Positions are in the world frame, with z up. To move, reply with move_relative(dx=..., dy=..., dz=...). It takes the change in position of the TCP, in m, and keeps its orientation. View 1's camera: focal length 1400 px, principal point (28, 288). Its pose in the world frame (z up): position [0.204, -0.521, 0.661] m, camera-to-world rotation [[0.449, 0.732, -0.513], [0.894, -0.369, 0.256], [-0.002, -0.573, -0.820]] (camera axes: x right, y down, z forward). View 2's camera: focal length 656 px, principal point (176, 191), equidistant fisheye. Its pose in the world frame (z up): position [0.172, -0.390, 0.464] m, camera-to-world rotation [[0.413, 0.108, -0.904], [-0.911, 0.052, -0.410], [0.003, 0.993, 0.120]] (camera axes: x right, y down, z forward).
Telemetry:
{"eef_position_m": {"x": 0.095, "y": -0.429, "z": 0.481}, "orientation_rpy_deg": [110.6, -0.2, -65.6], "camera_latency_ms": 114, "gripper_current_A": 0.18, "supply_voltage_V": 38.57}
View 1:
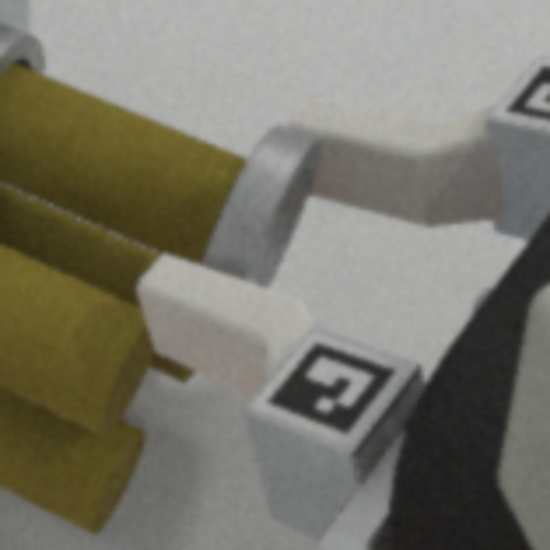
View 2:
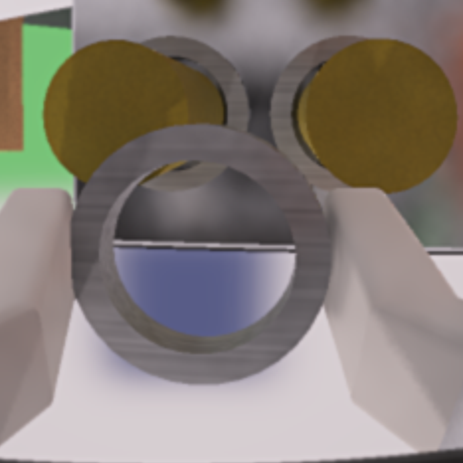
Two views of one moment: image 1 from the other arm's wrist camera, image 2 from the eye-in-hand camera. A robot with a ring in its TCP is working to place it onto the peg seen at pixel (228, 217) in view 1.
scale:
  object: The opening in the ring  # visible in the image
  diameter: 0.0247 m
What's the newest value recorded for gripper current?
0.18 A
